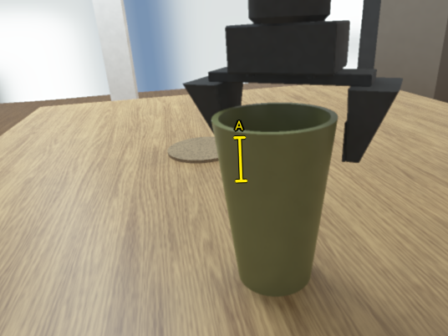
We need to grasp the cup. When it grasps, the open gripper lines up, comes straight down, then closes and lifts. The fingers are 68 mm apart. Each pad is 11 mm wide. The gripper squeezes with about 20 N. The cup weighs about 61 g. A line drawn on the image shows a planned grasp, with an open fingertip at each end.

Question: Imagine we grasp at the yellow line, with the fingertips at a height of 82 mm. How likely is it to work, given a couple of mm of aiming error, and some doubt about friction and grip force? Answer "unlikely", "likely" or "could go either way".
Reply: likely
